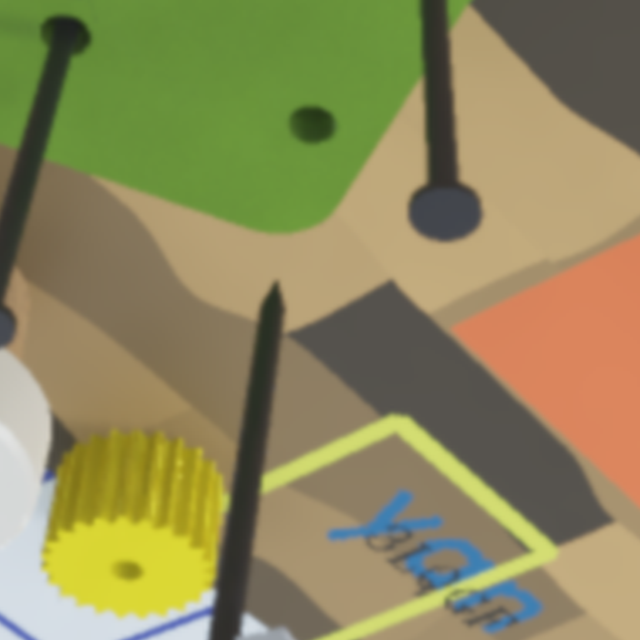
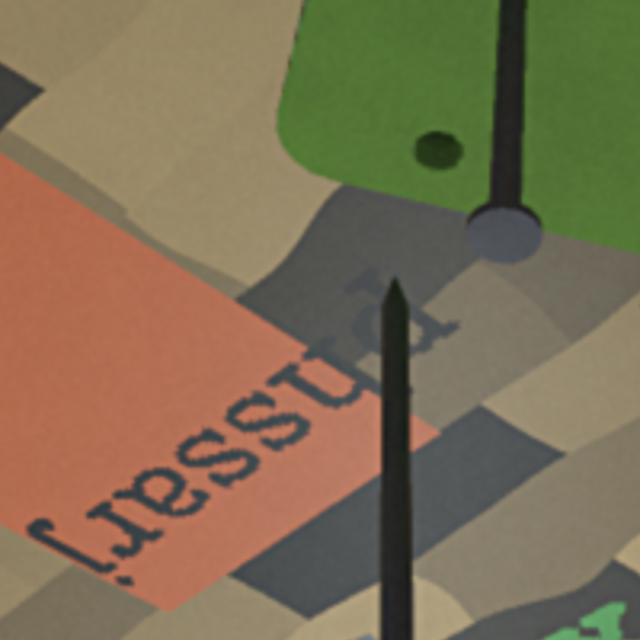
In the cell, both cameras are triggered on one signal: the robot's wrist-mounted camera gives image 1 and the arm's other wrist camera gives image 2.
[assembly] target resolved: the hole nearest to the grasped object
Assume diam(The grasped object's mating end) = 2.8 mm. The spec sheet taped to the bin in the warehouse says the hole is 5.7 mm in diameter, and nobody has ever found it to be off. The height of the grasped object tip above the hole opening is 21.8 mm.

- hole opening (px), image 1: (311, 125)
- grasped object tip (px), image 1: (276, 281)
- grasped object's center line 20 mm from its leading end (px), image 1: (255, 426)
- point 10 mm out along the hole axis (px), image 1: (308, 185)
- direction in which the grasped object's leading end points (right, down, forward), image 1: [0.08, -0.49, 0.87]
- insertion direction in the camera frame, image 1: [0.04, -0.57, 0.82]
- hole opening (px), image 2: (437, 151)
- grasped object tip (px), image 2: (394, 277)
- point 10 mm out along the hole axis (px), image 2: (432, 213)
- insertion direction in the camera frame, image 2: [0.04, -0.57, 0.82]
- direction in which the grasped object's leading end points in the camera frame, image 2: [-0.05, -0.52, 0.85]
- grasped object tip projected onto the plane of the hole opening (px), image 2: (411, 134)
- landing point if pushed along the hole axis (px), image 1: (287, 141)

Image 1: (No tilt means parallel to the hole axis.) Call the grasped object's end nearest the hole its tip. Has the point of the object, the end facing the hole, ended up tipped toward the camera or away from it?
Away from it

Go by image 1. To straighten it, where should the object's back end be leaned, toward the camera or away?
It should be leaned away from the camera.

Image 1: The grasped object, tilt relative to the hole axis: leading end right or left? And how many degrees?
3° right

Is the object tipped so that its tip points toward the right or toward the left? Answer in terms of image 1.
Its tip points toward the right.

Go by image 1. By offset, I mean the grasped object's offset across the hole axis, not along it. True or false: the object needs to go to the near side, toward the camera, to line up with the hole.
True

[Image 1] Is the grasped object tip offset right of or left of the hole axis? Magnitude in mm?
2.7 mm left

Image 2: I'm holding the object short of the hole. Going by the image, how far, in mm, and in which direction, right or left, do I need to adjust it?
3.1 mm, right

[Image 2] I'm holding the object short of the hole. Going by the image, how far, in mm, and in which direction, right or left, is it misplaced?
3.1 mm, left
